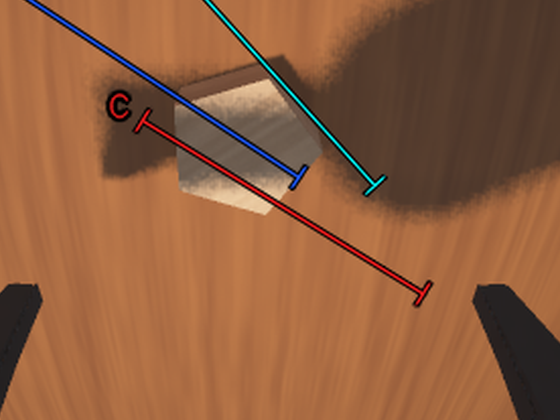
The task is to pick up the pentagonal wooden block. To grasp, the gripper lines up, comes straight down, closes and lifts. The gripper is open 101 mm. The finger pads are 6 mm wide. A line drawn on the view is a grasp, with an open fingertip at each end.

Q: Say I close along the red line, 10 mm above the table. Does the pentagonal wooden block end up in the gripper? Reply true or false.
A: false
